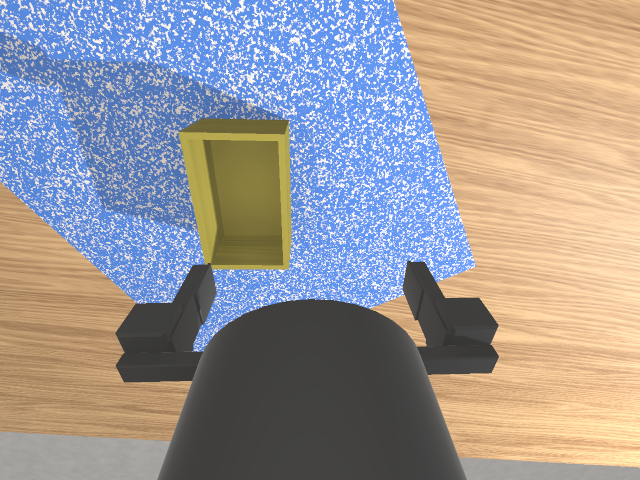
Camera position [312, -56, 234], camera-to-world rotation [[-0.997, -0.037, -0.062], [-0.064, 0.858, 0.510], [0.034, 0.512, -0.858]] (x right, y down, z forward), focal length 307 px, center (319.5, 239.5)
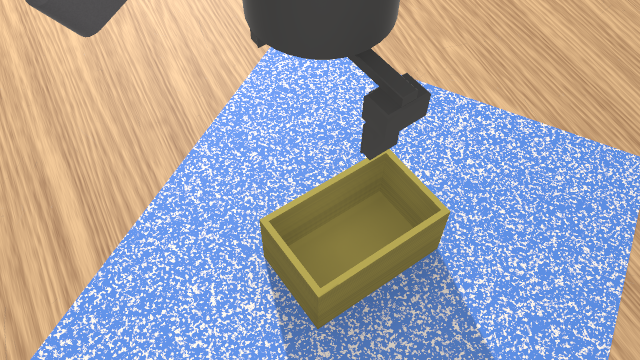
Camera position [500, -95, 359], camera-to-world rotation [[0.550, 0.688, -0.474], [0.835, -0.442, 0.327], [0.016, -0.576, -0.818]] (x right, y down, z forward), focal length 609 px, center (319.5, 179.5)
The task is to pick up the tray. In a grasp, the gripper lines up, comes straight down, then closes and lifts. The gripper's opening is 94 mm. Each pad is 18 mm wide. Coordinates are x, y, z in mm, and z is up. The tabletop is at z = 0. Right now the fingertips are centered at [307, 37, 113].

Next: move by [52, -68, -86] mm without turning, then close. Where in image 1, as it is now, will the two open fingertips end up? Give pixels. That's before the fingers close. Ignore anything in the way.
[151, 98] and [306, 99]

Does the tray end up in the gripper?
No
